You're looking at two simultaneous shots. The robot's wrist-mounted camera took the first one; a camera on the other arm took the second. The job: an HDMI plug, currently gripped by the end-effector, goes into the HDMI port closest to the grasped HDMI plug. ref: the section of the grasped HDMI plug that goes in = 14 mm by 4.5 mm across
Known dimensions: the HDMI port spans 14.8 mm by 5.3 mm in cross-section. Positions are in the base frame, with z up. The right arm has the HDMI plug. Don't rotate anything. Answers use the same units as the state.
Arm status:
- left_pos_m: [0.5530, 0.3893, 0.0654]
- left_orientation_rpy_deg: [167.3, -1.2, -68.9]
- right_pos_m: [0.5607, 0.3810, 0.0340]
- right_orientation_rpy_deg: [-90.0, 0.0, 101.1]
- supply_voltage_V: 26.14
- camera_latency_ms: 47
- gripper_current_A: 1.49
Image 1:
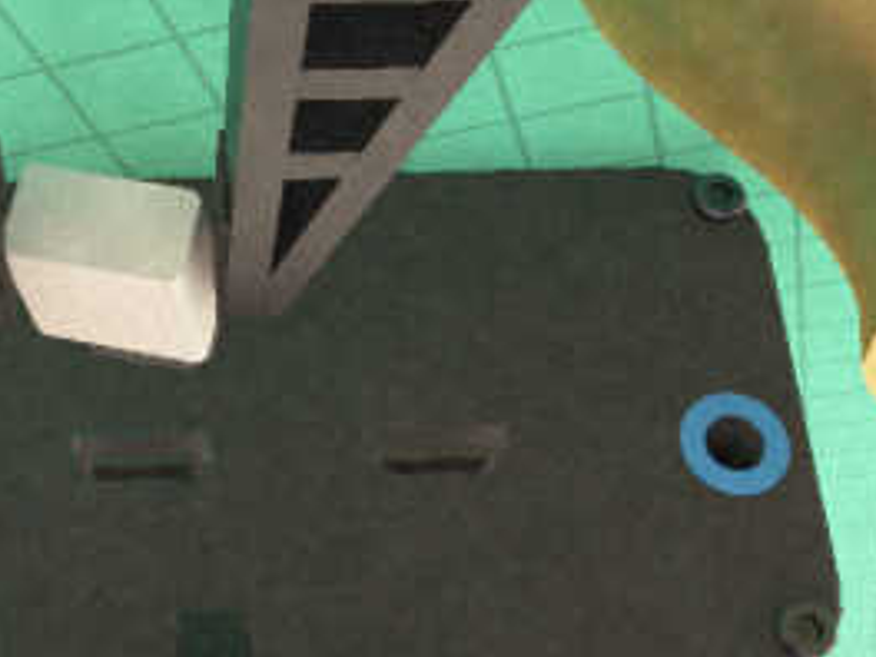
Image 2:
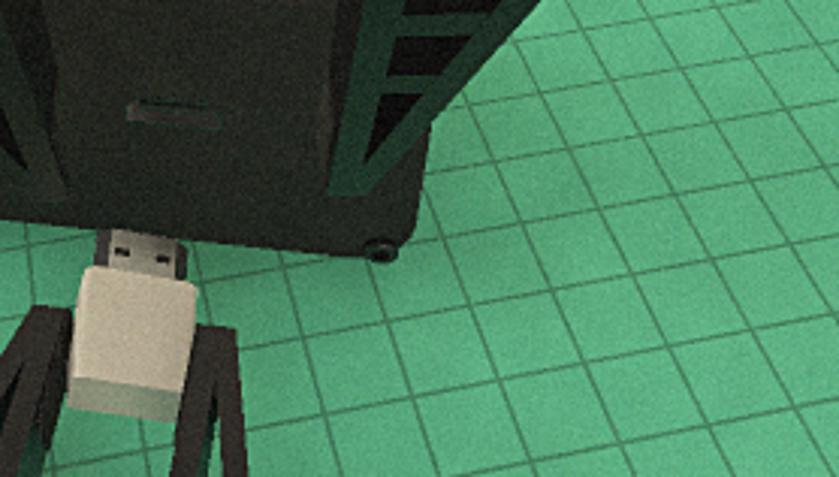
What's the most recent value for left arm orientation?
[167.3, -1.2, -68.9]
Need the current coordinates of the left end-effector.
[0.5530, 0.3893, 0.0654]
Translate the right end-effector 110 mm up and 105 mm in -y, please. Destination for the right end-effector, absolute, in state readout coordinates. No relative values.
[0.5607, 0.2760, 0.1440]
